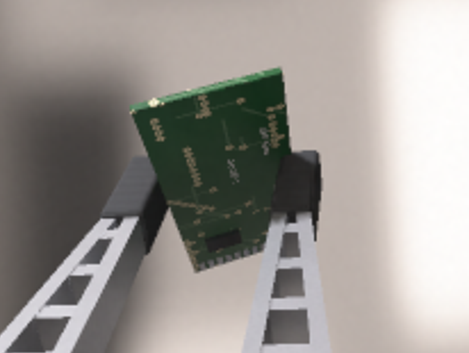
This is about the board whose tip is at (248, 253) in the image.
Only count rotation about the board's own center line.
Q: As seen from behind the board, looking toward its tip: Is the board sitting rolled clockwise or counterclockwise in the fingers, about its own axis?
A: Counterclockwise

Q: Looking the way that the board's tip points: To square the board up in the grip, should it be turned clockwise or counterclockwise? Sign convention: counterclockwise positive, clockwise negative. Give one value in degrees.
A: -19

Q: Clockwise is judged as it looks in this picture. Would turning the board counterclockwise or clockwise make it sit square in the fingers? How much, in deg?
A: Clockwise, 19°

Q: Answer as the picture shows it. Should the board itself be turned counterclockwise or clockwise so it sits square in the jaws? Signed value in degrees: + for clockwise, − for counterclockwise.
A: +19
